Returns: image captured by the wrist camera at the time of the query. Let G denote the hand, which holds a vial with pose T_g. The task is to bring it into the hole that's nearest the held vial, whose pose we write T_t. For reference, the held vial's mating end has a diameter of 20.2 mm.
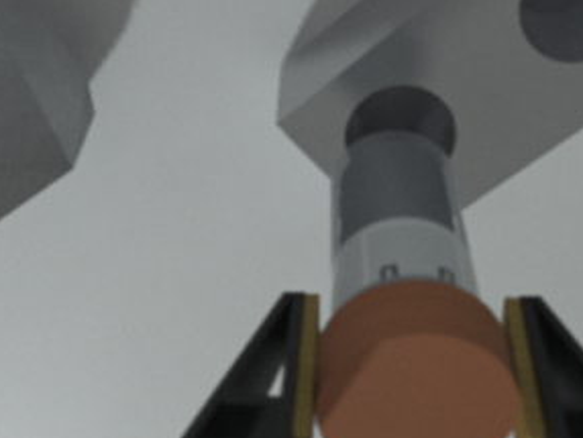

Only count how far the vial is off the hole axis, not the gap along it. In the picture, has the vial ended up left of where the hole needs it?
Yes
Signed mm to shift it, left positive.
-3 mm
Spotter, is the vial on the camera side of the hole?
Yes
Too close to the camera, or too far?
Too close.
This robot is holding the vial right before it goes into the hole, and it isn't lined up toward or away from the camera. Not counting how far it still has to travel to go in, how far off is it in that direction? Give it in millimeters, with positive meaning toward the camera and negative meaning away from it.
+5 mm
